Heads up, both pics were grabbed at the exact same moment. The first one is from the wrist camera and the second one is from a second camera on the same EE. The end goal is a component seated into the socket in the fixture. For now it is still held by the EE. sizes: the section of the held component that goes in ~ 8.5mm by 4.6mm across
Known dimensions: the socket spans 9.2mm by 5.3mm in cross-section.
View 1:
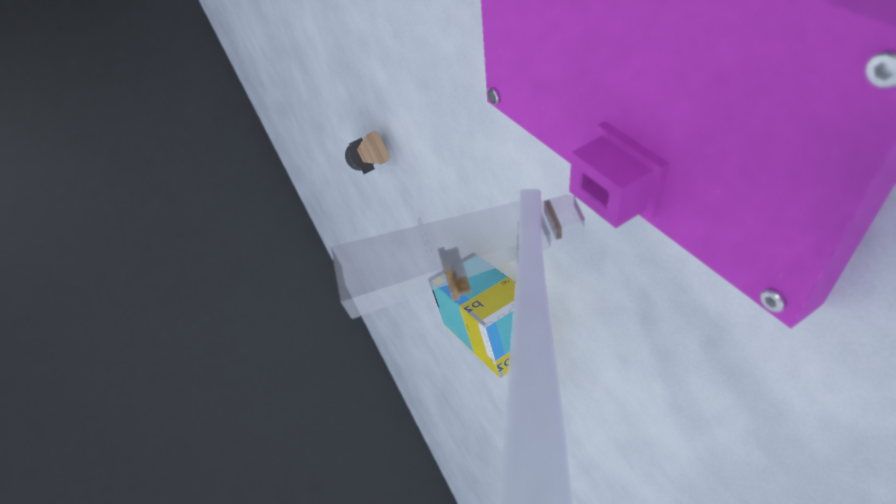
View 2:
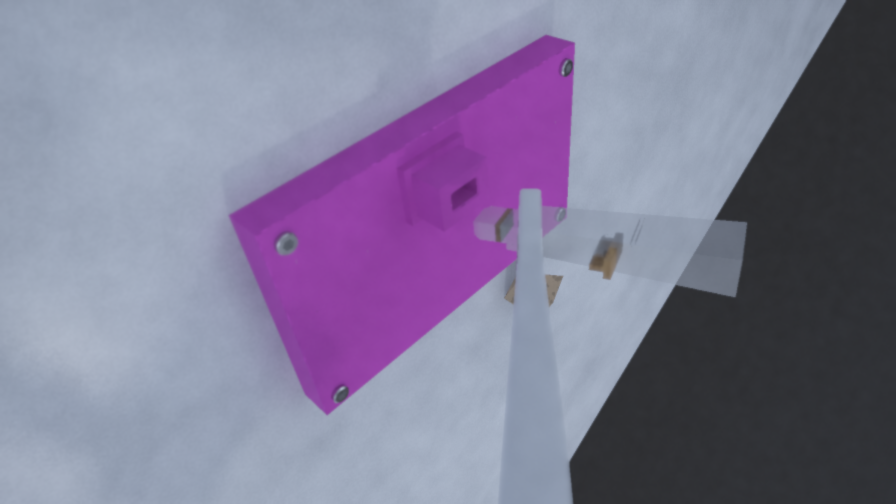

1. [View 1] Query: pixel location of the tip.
[579, 211]

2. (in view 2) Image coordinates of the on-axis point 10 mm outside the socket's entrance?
[496, 209]

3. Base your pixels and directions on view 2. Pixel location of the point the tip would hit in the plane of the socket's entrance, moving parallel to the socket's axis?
[454, 208]

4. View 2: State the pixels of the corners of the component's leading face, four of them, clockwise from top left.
[484, 208], [485, 221], [474, 234], [473, 221]

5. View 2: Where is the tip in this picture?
[479, 221]

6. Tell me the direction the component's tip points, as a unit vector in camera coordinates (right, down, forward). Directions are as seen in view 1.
[0.96, -0.29, 0.02]

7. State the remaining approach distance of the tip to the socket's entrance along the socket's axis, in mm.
8.5 mm

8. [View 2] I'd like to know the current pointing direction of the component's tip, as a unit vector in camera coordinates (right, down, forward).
[-0.90, -0.15, 0.41]

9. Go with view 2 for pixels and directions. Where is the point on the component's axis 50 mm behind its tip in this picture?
[703, 253]

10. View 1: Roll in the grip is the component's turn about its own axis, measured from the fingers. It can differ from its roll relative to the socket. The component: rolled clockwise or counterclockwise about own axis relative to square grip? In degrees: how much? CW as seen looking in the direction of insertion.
Clockwise, 11.2°

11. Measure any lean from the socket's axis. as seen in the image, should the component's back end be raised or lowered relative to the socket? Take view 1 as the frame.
it should be lowered.

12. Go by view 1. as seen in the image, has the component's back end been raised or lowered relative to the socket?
it's been raised.

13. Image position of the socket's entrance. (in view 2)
[465, 194]

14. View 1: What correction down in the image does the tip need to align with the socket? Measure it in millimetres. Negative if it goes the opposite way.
-2.6

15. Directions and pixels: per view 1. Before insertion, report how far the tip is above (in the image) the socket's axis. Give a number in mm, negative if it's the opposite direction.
-2.6

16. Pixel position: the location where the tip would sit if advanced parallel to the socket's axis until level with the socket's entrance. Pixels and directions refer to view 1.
[606, 195]

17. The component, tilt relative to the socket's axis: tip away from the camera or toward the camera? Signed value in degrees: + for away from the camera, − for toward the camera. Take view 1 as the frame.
-16.0

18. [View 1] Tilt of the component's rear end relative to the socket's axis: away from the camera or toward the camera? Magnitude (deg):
Away, 16.0°

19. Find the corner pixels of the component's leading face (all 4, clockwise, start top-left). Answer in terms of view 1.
[574, 195], [584, 218], [584, 227], [573, 205]

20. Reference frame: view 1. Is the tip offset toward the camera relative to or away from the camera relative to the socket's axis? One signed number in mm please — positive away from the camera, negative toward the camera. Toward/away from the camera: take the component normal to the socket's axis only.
-3.8

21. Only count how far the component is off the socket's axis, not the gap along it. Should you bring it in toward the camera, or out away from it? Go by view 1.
Out away from it

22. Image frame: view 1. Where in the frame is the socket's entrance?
[593, 190]

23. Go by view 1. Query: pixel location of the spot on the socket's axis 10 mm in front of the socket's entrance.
[561, 208]

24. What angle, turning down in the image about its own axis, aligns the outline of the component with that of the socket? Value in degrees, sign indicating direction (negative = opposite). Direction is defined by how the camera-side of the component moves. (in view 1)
-8.2

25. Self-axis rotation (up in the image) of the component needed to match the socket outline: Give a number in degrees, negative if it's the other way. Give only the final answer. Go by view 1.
+8.2

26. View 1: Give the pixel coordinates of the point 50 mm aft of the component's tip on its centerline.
[371, 273]
